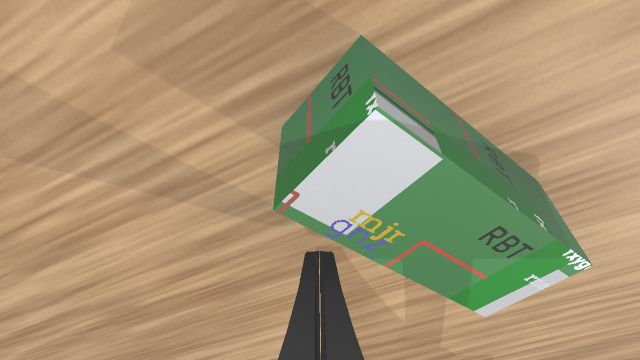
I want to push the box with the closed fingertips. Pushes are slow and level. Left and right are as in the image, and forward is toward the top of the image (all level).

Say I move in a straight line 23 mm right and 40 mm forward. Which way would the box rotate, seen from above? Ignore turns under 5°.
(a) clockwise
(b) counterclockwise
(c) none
a
